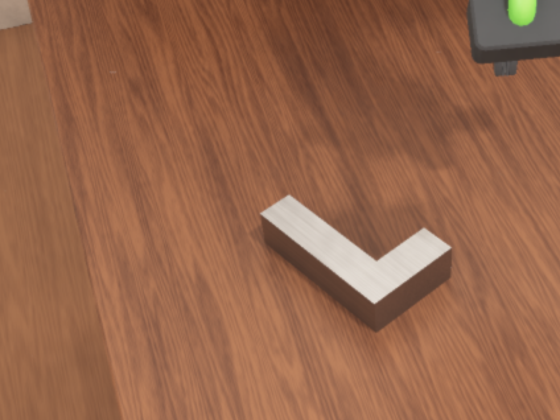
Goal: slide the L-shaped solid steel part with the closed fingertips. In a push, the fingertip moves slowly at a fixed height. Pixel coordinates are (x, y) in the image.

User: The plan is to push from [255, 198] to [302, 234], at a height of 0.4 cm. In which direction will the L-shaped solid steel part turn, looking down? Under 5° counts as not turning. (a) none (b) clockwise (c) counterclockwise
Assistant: a
